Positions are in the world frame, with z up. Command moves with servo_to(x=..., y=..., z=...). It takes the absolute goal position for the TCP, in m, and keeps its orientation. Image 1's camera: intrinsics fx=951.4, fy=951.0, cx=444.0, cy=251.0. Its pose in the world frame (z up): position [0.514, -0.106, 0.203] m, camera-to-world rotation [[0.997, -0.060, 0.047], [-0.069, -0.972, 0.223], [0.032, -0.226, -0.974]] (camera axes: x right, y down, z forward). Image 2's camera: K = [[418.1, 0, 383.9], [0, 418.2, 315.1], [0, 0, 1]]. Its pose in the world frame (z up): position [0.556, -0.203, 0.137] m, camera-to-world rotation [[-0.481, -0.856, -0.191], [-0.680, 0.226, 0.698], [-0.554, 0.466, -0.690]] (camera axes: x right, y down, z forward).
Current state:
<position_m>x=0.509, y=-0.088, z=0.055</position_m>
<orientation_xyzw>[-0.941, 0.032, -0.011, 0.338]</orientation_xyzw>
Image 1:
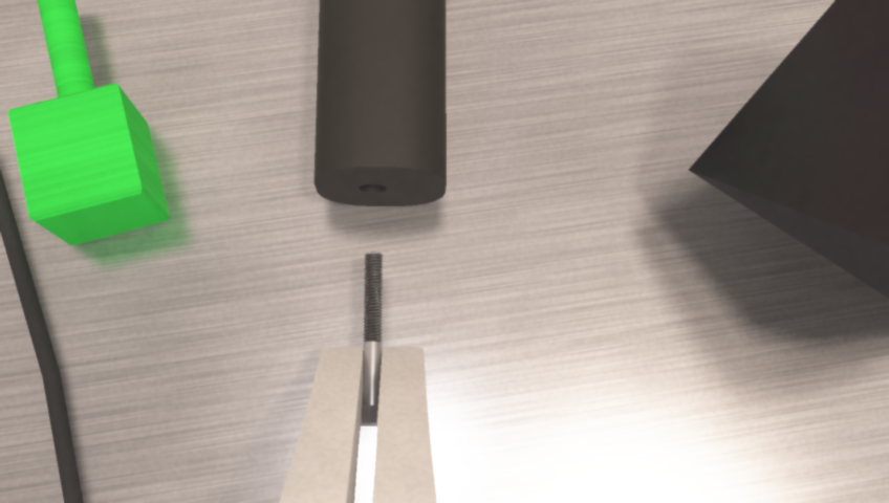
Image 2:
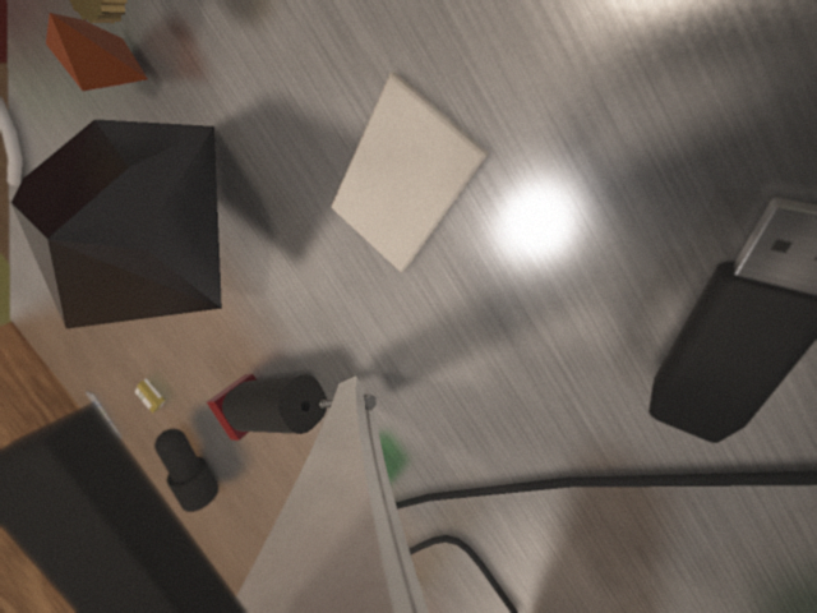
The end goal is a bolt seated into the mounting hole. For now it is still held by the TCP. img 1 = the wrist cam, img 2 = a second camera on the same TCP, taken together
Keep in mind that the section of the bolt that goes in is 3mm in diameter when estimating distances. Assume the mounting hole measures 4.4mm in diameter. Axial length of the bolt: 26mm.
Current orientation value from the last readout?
[-0.941, 0.032, -0.011, 0.338]
